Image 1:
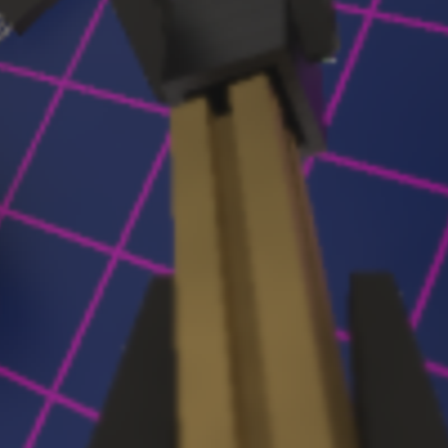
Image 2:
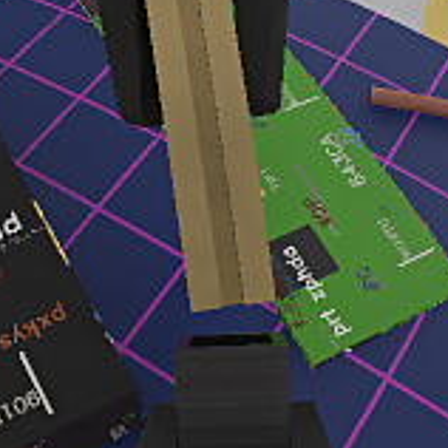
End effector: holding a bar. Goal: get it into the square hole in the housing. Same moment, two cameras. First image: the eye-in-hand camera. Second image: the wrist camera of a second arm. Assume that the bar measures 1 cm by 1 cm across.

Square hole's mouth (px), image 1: x=245, y=119
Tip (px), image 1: x=235, y=132
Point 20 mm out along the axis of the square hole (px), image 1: x=241, y=238
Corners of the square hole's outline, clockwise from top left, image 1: x=180, y=93, x=275, y=63, x=308, y=144, x=217, y=171
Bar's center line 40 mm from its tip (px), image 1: x=271, y=423
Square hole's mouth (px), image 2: x=231, y=340
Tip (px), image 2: x=232, y=303
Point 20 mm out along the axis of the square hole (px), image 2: x=224, y=181
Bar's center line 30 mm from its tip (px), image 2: x=197, y=66
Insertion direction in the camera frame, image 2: [0.05, 0.99, 0.12]
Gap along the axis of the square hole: 4.8 mm
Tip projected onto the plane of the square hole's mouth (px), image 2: x=234, y=341
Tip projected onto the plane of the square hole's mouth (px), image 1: x=236, y=107
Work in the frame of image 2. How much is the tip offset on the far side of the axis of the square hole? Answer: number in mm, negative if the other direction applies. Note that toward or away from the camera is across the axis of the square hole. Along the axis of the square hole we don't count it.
-1.7
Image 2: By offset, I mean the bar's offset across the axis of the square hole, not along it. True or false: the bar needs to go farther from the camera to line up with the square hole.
True
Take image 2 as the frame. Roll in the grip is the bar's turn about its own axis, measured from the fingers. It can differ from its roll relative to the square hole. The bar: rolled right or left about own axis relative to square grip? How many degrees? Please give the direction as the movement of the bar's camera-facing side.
Right, 19°
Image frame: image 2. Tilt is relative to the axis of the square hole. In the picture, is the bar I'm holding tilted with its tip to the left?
No
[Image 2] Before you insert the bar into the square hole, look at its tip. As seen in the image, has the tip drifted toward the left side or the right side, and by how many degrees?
The right side, 6 degrees
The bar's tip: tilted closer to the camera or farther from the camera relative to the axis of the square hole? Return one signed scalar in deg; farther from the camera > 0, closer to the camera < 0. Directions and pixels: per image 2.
0
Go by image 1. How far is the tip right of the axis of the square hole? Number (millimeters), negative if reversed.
-0.9
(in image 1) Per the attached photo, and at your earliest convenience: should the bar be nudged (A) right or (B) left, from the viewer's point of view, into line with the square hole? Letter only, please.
A
